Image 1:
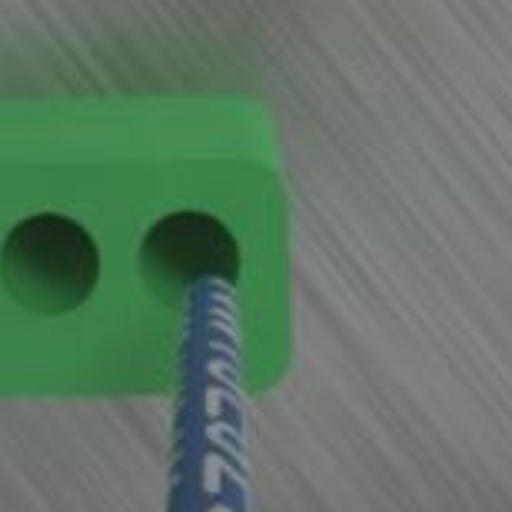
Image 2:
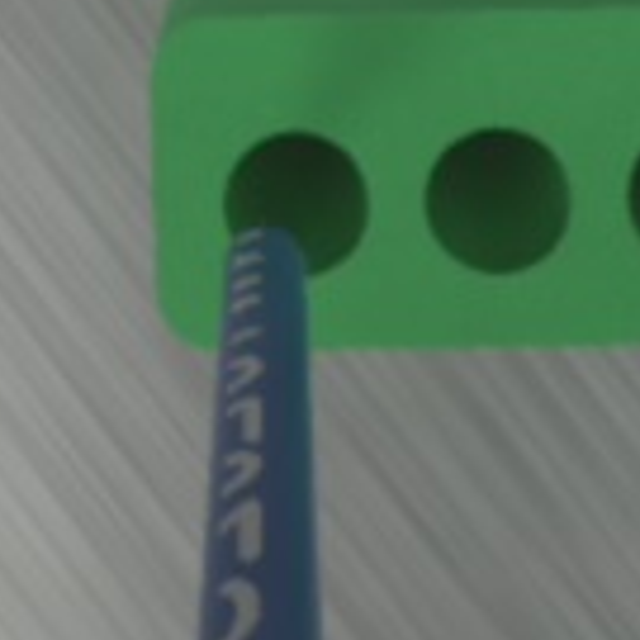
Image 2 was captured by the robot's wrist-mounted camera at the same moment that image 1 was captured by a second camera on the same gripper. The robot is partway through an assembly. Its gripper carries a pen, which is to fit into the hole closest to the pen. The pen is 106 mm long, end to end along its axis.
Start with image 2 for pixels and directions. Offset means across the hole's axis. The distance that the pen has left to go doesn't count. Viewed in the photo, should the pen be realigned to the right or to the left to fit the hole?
Right
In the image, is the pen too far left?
Yes
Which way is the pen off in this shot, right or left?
It's off to the left.
